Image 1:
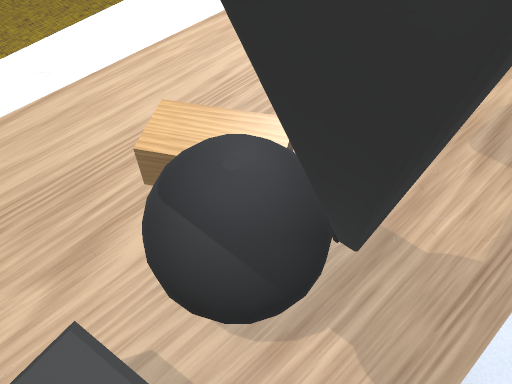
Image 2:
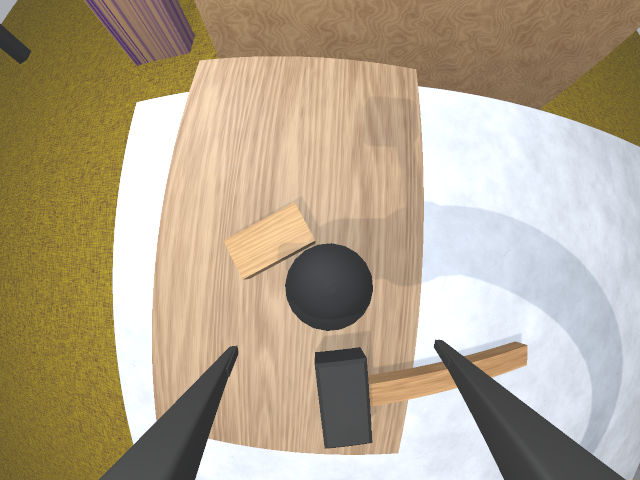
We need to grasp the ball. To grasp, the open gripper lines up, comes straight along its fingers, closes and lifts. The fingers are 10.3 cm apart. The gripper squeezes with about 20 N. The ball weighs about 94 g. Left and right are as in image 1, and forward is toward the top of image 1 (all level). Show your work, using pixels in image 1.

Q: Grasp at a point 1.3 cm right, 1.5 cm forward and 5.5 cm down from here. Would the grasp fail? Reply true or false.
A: Open fingertips: (114, 130) and (358, 301)
Their height above the table: 5.7 cm
Way in: clear.
The fingers overlap it by 0.8 cm from their tips.
They meet a corner or a slope.
That's too steep for friction to hold.
Answer: true
